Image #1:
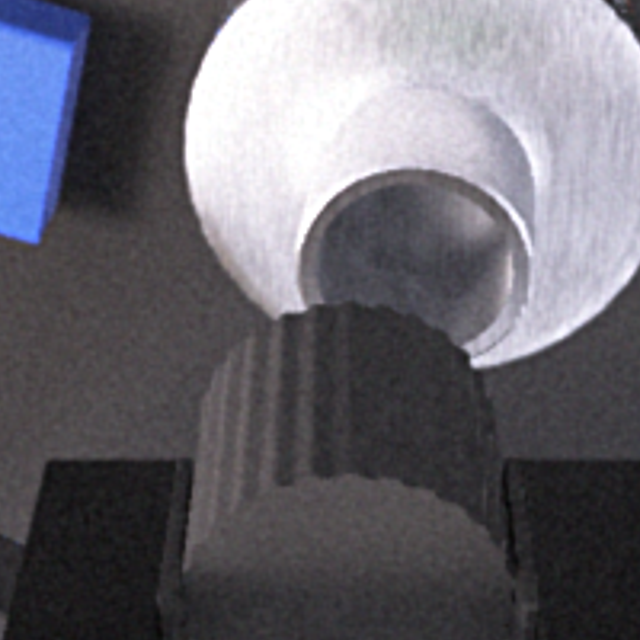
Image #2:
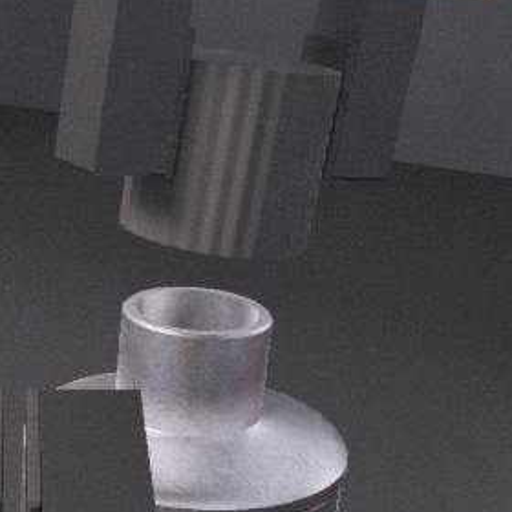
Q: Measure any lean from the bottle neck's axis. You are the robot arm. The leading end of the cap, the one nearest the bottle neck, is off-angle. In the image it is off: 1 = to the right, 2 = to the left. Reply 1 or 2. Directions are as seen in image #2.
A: 2

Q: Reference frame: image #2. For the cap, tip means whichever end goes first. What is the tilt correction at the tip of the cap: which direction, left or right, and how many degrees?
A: Right, 4°

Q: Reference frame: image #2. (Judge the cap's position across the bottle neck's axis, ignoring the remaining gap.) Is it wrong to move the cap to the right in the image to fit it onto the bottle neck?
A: Yes

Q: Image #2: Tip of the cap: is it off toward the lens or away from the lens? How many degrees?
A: Toward the lens, 3°

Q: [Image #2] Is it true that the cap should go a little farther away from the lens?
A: Yes

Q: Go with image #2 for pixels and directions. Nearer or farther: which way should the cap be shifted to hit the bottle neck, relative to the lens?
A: Farther

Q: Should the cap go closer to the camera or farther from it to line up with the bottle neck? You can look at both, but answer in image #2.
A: Farther
